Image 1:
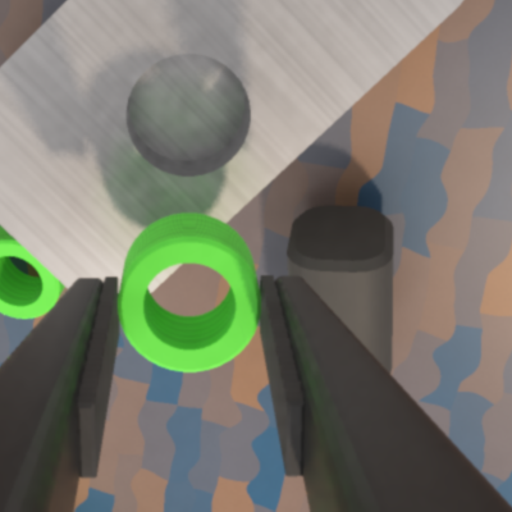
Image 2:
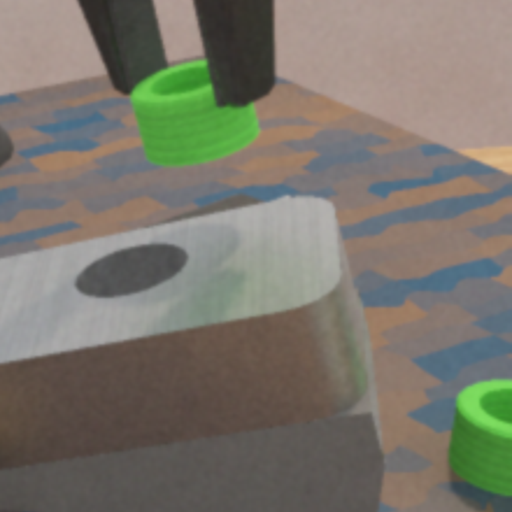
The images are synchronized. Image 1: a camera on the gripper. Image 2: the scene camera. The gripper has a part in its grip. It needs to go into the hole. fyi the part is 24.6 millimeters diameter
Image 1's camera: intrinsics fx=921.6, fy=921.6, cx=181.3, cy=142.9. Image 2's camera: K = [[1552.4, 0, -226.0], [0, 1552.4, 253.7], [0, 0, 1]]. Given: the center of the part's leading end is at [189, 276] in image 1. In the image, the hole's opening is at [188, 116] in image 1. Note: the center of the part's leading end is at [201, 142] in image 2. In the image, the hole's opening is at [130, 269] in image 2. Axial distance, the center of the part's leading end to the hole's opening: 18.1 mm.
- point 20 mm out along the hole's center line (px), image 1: [191, 135]
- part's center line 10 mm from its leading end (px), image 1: [189, 296]
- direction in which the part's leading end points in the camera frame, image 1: [0.00, -0.21, 0.98]
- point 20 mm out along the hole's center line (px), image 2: [106, 187]
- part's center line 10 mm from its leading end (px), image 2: [191, 100]
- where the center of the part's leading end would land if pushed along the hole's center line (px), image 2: [222, 215]
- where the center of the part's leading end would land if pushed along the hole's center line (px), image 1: [186, 246]
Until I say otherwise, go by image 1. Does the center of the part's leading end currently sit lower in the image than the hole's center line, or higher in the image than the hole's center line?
lower
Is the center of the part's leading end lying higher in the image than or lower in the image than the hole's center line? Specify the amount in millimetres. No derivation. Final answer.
lower, 27 mm
